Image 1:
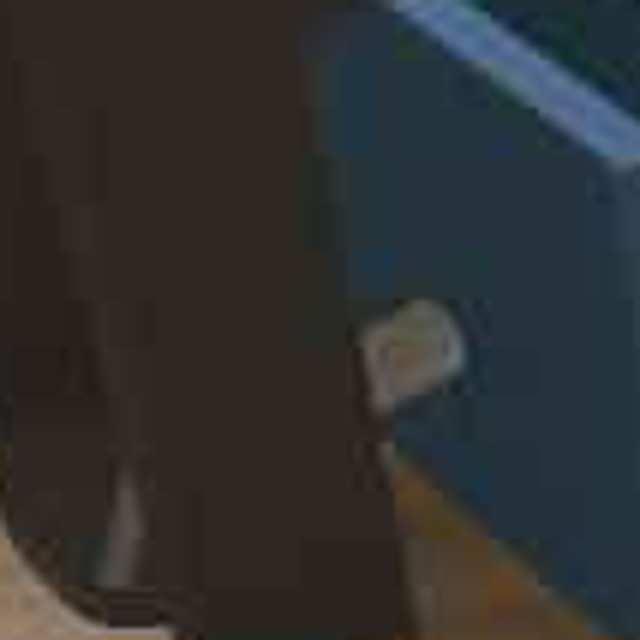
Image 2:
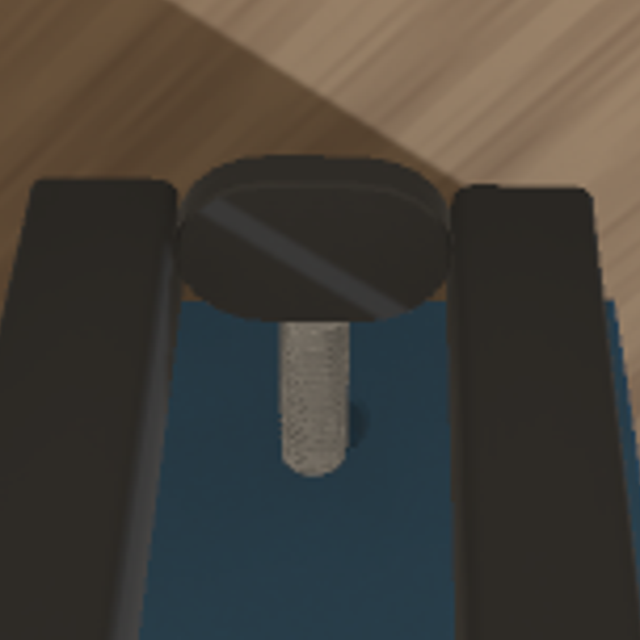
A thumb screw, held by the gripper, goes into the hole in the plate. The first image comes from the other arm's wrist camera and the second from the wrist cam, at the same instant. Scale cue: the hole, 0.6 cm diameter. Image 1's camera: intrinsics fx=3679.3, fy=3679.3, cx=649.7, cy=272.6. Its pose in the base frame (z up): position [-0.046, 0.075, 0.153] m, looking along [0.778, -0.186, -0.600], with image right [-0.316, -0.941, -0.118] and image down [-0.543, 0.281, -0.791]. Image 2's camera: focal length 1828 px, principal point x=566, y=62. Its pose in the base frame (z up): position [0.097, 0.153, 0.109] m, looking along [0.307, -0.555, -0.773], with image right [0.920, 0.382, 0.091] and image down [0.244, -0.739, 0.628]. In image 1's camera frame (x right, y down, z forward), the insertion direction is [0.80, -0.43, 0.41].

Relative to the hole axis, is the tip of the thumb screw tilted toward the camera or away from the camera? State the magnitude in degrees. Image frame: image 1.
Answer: 1° toward

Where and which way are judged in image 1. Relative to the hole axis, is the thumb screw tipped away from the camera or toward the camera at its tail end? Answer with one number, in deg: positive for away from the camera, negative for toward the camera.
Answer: 1

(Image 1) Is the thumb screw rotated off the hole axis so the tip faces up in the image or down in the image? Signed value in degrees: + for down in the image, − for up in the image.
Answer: -1

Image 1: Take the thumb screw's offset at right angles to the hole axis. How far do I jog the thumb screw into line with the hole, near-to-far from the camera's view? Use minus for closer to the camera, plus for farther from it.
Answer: +2.7 mm

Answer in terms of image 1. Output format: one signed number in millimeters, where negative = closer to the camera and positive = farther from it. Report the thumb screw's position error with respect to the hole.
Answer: -2.7

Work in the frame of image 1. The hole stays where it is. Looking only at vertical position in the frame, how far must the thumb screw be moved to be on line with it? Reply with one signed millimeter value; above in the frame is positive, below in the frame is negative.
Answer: -1.9 mm

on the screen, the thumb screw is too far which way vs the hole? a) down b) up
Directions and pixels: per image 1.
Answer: b
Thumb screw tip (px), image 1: x=443, y=333
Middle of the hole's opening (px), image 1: x=446, y=367
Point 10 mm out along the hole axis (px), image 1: x=308, y=441
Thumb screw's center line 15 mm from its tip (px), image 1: x=232, y=450
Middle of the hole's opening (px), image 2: x=325, y=420
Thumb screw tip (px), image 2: x=314, y=451
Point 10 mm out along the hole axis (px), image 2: x=326, y=332
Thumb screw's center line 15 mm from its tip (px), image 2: x=314, y=312
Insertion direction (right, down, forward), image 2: [-0.09, 0.78, 0.62]
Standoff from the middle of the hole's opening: 0.2 mm
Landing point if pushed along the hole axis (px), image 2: x=314, y=453
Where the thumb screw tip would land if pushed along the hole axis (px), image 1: x=446, y=332

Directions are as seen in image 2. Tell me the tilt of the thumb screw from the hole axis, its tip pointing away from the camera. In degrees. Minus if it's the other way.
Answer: -1
